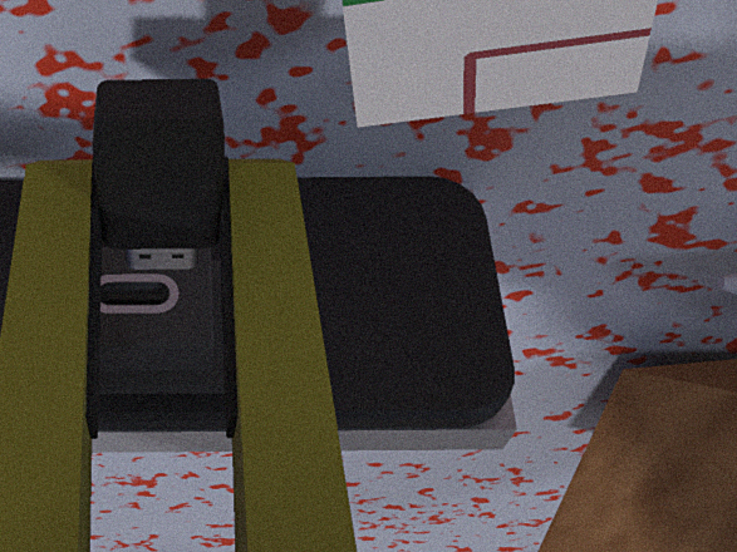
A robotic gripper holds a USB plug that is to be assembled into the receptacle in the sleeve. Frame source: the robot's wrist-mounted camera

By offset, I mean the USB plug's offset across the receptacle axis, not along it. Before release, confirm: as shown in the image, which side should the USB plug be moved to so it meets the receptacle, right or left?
Left

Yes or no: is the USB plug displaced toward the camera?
Yes

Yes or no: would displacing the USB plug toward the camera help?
No
